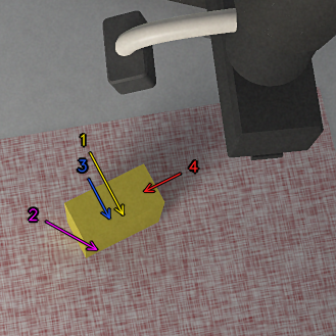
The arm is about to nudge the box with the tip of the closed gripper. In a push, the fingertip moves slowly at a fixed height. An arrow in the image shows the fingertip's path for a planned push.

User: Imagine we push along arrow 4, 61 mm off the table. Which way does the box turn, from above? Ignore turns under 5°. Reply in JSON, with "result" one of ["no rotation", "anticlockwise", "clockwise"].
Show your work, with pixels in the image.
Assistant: The push goes from (180, 173) to (144, 191).
In the image, it goes mostly left.
The center of mass is at (113, 212). Projected to the push's height, it's at (114, 206).
The push's line passes through the center of mass.
Pushing left, through the center of mass, slides it with almost no turn.
Answer: {"result": "no rotation"}
